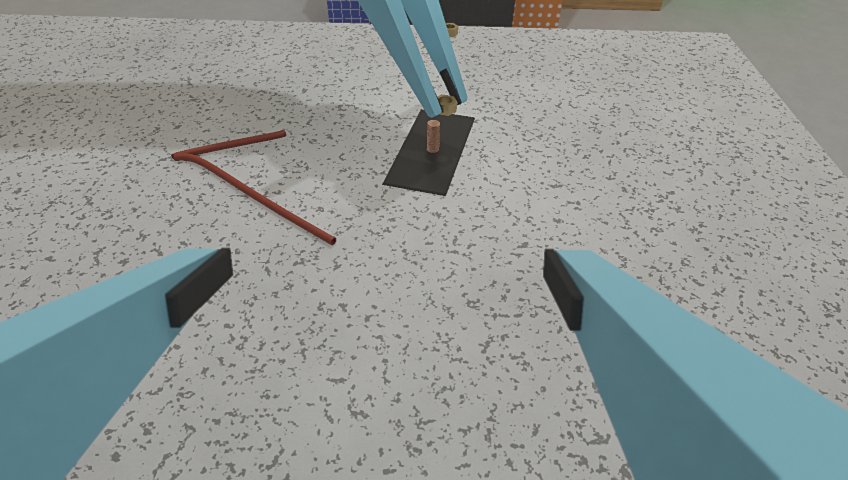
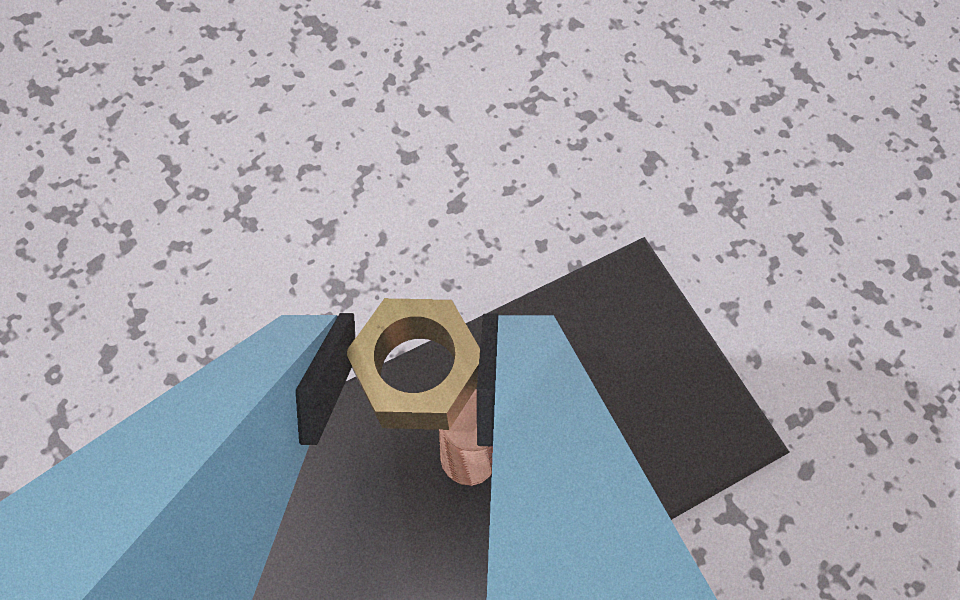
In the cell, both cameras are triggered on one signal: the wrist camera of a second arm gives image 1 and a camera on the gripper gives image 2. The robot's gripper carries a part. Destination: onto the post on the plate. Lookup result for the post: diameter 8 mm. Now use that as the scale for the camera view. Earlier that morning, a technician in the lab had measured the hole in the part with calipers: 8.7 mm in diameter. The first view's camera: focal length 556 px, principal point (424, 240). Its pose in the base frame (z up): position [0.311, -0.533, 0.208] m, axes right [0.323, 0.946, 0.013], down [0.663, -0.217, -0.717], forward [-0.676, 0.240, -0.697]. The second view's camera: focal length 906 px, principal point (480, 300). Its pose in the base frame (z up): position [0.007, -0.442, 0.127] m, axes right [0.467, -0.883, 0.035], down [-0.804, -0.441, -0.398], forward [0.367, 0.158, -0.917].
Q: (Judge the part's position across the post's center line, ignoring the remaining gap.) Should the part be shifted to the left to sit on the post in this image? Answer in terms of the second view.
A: No
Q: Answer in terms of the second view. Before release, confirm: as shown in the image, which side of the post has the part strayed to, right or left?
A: Left
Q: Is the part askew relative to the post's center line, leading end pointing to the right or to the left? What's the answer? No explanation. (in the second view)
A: right
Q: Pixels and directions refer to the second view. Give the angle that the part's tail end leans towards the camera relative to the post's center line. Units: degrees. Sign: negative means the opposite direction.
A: -0.1
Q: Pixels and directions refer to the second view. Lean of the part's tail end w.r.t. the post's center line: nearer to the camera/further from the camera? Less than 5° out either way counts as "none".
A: none
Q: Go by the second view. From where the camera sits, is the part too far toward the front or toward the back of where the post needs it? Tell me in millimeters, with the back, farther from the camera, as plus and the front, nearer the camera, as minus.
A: +3.0 mm
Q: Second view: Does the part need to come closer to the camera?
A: Yes.
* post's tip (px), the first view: (433, 123)
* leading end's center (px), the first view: (444, 110)
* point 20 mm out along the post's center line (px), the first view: (434, 93)
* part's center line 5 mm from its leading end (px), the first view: (445, 102)
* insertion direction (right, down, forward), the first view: [-0.01, 0.72, 0.70]
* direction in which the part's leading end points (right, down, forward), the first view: [-0.05, 0.74, 0.67]
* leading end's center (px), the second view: (419, 374)
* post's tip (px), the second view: (472, 418)
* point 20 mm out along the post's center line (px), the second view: (477, 363)
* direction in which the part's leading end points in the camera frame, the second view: [0.01, 0.40, 0.92]
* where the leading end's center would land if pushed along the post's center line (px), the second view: (420, 394)
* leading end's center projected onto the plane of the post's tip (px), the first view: (444, 120)
